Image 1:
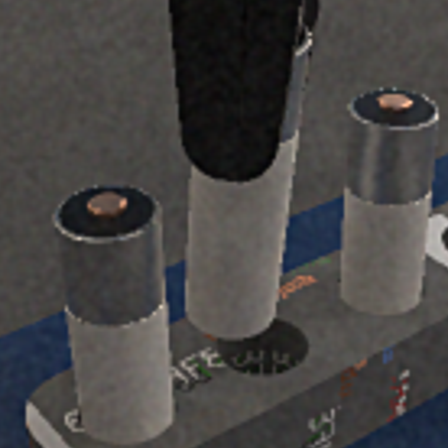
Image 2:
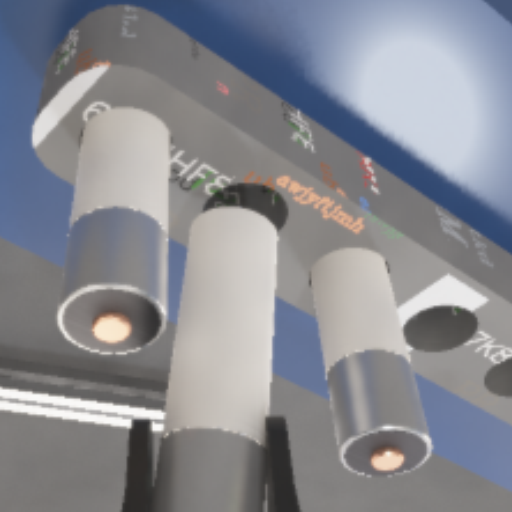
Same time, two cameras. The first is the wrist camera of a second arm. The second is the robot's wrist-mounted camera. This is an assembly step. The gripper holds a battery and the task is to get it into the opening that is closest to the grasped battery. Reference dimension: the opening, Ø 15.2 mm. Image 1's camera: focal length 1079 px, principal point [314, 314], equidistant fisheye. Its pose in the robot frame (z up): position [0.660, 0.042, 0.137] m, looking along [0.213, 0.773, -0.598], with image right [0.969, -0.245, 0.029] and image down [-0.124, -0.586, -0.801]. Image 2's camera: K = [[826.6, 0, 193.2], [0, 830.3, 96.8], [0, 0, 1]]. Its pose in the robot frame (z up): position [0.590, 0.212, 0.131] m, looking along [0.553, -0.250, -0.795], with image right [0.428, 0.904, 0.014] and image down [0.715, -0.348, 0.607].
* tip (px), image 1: [230, 307]
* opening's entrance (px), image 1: [262, 345]
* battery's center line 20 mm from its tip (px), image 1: [238, 210]
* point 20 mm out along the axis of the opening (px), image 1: [262, 242]
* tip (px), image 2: [233, 232]
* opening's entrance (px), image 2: [245, 214]
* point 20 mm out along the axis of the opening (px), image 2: [253, 306]
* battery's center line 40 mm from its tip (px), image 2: [210, 482]
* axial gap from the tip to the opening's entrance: 9 mm
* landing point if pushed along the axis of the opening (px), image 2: [231, 195]
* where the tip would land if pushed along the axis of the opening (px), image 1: [231, 350]
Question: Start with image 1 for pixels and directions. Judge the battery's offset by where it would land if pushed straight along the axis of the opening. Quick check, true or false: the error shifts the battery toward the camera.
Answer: True
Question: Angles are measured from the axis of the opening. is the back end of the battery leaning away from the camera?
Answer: no
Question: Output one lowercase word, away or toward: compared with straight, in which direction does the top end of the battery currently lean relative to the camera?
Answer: toward
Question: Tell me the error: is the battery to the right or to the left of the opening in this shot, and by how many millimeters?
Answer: To the left, 5 millimeters
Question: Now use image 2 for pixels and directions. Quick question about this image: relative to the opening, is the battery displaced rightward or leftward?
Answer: It's displaced leftward.
